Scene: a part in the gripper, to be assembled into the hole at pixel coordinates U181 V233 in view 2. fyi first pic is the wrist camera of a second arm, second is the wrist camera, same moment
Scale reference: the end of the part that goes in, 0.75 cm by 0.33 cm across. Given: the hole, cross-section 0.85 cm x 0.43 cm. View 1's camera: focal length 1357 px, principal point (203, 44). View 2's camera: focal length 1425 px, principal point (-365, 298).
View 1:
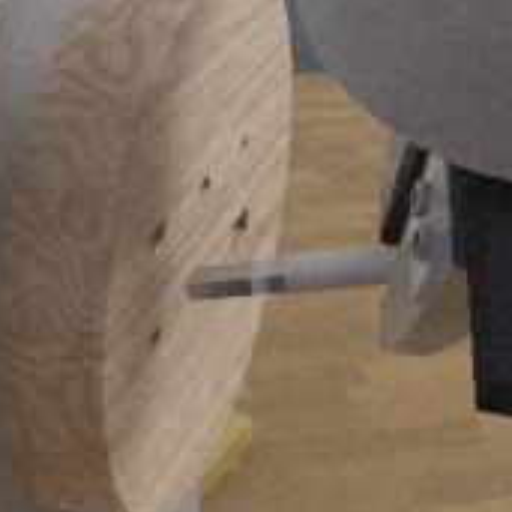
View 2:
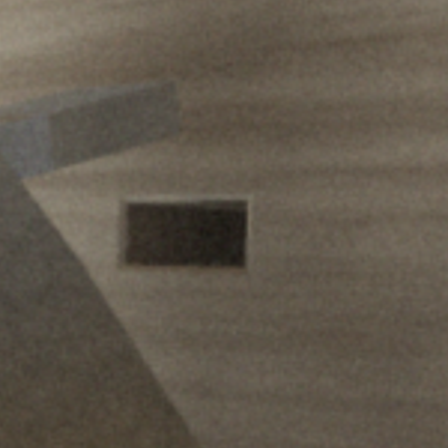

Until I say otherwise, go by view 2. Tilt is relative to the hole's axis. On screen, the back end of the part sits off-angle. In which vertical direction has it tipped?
Down
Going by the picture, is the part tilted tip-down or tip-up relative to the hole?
tip-up
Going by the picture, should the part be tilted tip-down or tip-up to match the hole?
tip-down
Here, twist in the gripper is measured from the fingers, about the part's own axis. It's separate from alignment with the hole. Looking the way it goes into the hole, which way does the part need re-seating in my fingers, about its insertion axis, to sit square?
Counterclockwise
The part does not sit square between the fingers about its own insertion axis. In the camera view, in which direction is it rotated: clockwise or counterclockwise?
Clockwise
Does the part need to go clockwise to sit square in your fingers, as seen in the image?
No
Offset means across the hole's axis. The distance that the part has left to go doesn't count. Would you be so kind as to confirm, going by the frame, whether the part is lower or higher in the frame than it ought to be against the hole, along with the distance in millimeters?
Higher, 7 mm
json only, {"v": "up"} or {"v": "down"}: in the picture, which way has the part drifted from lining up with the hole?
{"v": "up"}
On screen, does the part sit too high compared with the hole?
Yes
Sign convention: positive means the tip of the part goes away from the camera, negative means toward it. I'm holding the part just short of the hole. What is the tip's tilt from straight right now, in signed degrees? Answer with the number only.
-6
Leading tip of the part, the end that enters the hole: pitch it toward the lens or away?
Away
